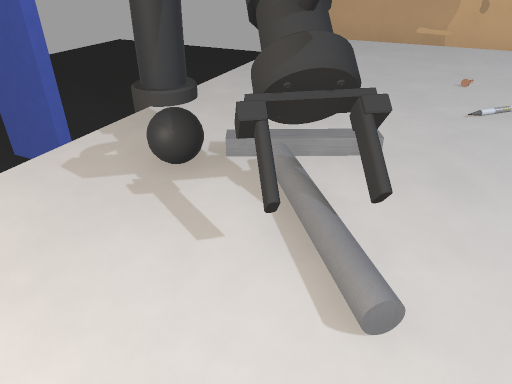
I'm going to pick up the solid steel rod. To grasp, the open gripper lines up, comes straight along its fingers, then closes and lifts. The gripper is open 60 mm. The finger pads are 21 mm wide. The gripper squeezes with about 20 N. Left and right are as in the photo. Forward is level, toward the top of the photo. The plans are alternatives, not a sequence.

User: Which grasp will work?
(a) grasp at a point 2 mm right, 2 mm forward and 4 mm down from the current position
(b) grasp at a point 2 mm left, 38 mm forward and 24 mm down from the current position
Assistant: (b)

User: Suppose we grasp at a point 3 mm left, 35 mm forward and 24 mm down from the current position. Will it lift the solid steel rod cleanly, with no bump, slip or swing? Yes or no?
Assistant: Yes

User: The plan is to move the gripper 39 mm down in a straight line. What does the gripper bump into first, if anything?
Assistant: The table

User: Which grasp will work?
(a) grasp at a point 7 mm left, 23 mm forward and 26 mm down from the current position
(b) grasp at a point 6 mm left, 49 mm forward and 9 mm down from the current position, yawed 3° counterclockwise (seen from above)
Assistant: (a)

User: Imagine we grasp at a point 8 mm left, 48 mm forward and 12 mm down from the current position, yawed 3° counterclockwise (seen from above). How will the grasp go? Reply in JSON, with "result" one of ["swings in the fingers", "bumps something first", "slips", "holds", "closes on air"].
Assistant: {"result": "slips"}

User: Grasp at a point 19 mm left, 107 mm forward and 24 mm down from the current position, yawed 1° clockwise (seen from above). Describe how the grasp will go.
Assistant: It swings in the fingers, since they grip too far from its center of mass.

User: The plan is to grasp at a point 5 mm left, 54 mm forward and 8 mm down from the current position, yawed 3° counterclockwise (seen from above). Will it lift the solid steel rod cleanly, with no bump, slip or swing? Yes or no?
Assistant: No

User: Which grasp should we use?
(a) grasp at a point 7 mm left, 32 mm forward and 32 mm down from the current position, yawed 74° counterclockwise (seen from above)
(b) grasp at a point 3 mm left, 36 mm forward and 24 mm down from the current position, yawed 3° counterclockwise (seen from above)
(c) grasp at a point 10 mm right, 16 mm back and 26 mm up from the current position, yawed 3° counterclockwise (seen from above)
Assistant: (b)

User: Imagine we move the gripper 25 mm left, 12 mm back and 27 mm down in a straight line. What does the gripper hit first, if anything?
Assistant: The solid steel rod

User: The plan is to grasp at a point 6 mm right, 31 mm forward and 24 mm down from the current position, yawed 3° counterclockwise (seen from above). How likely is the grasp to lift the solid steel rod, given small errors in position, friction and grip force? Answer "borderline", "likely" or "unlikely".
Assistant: likely

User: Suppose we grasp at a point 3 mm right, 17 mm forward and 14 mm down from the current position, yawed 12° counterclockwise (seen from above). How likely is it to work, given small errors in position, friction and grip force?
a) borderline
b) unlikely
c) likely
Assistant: a

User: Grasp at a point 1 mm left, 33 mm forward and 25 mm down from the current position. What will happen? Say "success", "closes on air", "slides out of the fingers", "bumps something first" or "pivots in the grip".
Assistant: success
